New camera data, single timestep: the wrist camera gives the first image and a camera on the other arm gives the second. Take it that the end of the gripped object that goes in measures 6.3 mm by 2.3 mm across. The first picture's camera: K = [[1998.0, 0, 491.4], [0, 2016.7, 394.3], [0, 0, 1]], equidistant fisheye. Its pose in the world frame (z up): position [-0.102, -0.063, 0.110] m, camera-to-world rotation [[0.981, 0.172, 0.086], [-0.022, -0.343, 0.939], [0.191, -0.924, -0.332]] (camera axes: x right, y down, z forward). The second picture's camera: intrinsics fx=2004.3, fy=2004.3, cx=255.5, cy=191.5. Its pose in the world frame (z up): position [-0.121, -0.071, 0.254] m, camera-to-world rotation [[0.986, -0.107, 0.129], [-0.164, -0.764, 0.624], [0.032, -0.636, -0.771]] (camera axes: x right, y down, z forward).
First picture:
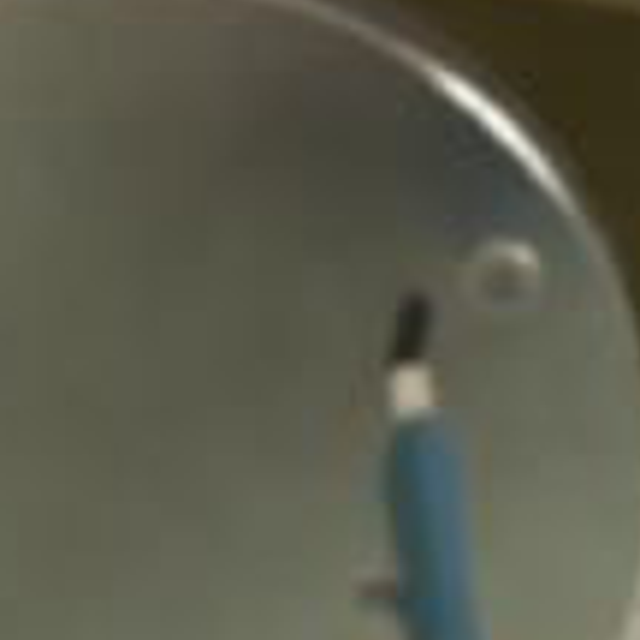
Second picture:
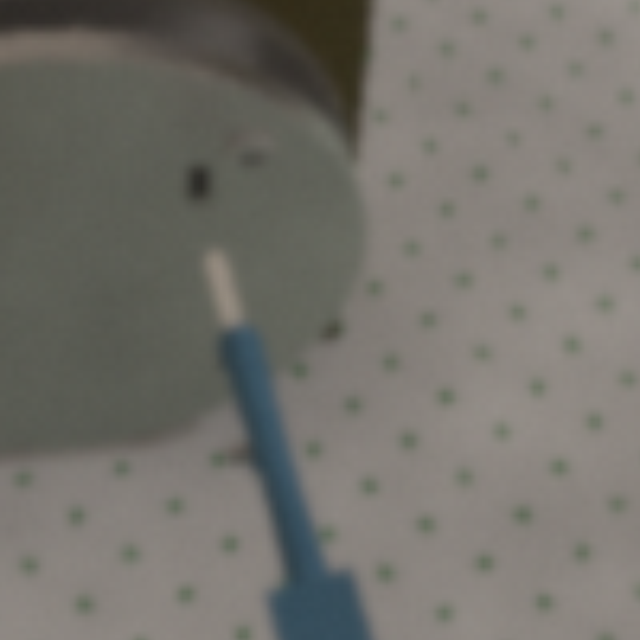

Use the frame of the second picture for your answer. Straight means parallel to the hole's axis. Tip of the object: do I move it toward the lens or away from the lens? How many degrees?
Away from the lens, 6°
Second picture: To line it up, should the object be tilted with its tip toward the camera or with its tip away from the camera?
Tilt it 6° with its tip away from the camera.
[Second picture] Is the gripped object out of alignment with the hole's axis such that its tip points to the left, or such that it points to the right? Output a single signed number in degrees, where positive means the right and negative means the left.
-6
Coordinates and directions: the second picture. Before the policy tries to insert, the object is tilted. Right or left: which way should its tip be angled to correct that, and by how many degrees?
Right, 6 degrees
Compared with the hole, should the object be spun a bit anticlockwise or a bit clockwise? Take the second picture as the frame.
clockwise
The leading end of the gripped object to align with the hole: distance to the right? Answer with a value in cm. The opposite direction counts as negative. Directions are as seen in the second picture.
-0.06
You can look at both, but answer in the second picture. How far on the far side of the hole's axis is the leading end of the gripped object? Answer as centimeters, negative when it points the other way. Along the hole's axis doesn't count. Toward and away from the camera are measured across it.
+0.13
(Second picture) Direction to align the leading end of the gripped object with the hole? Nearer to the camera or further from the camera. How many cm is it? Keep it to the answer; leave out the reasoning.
Nearer, 0.13 cm
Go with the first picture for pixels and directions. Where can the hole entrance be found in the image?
(410, 337)
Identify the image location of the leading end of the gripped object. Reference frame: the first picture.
(410, 405)
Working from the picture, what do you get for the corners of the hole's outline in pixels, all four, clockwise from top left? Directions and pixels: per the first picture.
(401, 295), (433, 301), (418, 379), (387, 373)
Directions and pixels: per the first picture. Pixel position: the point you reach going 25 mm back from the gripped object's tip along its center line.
(434, 584)
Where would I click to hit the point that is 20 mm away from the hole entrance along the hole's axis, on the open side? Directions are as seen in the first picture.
(399, 427)
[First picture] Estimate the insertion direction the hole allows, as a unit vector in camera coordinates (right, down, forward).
[0.00, -0.34, 0.94]
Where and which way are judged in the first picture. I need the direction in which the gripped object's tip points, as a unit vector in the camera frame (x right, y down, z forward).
[-0.10, -0.44, 0.89]
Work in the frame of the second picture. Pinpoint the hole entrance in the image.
(198, 183)
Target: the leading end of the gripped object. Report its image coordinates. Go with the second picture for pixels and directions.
(216, 264)
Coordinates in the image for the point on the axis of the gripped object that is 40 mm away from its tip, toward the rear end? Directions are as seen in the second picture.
(302, 560)
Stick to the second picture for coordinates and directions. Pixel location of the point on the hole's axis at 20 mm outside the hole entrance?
(219, 312)
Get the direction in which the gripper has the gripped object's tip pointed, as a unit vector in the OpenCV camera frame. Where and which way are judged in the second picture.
[-0.25, -0.81, 0.53]
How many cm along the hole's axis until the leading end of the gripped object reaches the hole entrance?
1.20 cm
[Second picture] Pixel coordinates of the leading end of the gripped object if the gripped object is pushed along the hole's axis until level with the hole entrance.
(204, 189)
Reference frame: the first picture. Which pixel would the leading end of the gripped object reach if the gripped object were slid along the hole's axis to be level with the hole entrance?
(416, 353)
